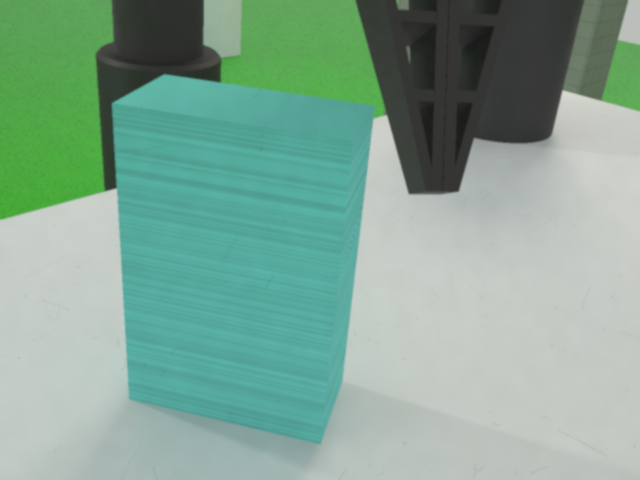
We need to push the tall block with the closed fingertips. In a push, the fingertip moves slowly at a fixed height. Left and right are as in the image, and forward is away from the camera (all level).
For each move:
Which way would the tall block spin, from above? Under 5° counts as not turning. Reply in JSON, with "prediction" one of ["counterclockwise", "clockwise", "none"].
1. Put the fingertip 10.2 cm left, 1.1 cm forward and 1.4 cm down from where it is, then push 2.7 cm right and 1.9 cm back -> {"prediction": "none"}
